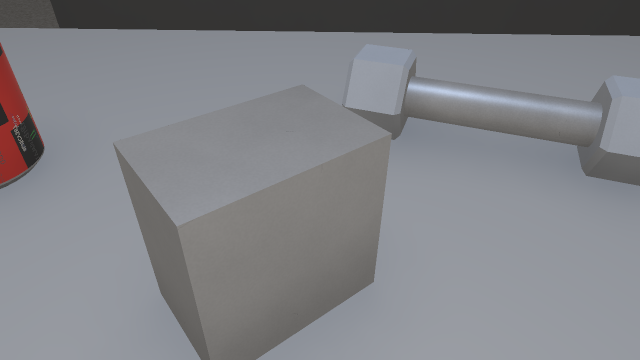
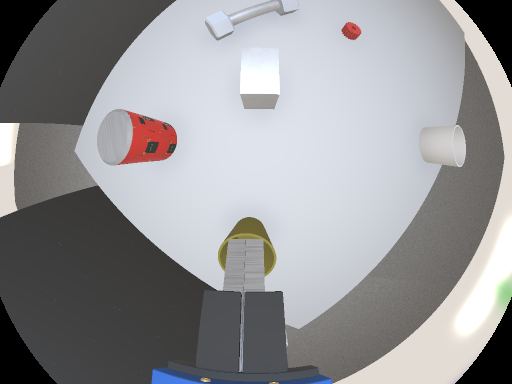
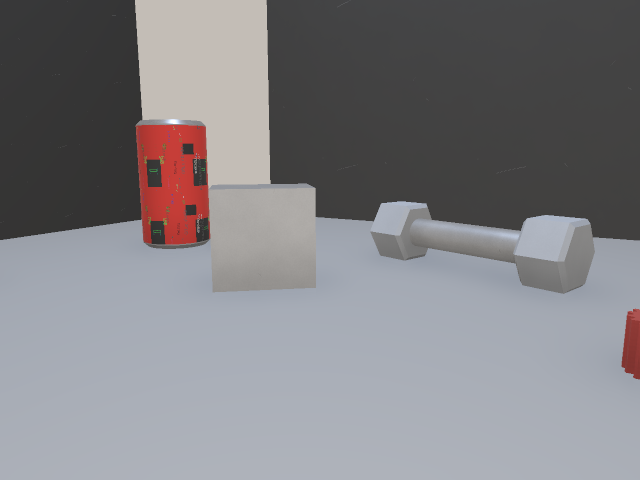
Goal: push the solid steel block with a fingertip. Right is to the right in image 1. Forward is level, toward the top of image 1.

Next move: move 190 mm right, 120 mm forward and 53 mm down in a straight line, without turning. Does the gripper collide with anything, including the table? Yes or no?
No
